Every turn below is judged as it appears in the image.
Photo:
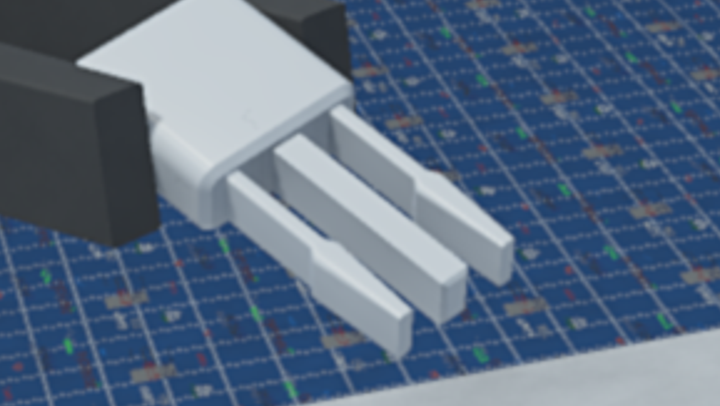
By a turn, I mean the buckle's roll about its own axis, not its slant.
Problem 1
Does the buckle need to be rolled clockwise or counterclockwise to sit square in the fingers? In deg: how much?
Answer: 13° clockwise

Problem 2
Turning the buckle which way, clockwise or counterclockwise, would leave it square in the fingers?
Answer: Clockwise
